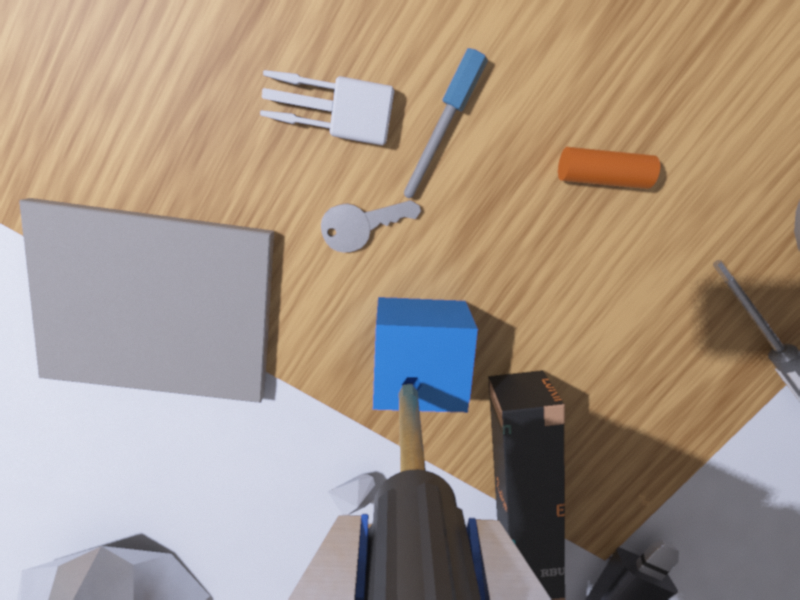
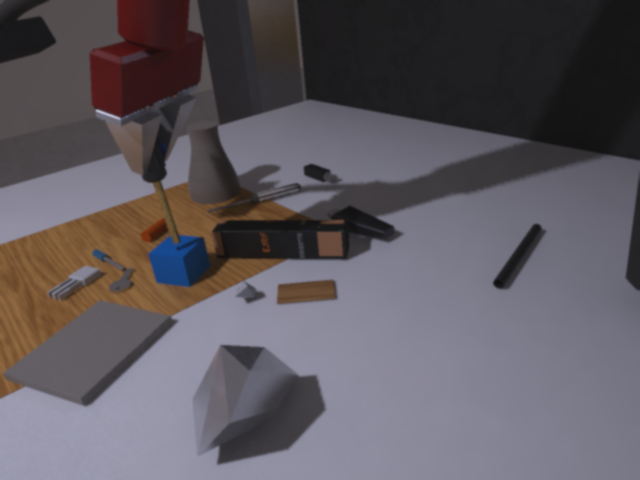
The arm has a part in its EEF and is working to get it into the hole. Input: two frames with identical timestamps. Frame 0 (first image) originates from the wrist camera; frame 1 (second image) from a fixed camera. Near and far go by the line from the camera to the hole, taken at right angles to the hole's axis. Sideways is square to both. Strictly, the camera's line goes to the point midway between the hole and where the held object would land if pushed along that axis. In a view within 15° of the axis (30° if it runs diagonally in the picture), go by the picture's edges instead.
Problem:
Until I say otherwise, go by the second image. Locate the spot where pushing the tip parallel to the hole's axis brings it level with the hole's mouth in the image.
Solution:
(178, 248)
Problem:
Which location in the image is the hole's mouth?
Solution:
(180, 248)
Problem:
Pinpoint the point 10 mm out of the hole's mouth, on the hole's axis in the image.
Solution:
(178, 238)
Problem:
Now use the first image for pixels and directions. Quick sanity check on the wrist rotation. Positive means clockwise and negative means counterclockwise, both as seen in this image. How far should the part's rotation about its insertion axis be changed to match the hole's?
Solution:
9°
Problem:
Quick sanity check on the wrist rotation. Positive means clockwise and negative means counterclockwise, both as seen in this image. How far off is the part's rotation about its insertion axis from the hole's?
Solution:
-9°
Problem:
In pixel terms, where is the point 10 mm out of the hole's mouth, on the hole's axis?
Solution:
(412, 397)
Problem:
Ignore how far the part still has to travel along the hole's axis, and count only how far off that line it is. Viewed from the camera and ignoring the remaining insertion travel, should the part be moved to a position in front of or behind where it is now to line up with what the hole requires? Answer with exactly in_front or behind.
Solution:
behind
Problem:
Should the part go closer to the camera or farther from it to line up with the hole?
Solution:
Farther
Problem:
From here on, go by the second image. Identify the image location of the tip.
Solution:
(177, 242)
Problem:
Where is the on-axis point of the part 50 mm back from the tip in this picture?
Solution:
(161, 194)
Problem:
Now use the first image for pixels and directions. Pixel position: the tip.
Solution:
(408, 391)
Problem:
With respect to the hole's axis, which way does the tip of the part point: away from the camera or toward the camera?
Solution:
away
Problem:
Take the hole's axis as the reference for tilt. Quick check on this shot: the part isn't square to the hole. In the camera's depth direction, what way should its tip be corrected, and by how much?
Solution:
Toward the camera, 4°
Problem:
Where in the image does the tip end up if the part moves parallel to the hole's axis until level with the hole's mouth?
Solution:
(407, 383)
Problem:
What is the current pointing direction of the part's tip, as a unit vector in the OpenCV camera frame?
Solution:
[-0.01, -0.26, 0.97]
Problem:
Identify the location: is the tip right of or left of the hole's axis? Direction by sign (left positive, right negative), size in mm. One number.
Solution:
+2
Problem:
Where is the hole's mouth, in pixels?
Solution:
(411, 384)
